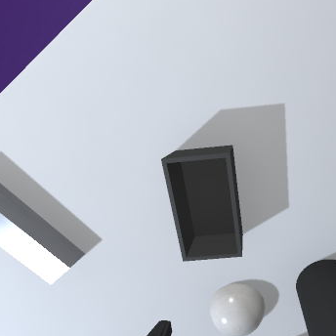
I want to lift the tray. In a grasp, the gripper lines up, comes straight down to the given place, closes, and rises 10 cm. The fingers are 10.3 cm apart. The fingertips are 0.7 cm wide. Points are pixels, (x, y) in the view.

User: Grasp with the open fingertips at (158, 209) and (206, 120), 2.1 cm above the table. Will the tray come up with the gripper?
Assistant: No.
